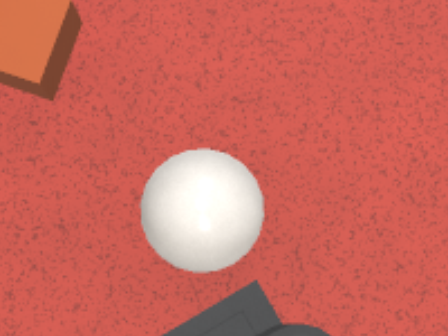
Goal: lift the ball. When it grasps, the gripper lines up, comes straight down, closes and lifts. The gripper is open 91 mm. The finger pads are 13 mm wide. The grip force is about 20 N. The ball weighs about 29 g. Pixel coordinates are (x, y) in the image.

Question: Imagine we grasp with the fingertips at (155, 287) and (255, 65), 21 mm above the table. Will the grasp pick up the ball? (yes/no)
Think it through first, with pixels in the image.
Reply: Way in: clear.
The fingers overlap it by 24 mm from their tips.
Width at the pads: 44 mm
Once gripped, the pads press on it head-on.
Weight: about 29 g
Center of mass: (202, 210), 4 mm horizontally from the middle of where it's gripped
The pads can hold that.
Answer: yes
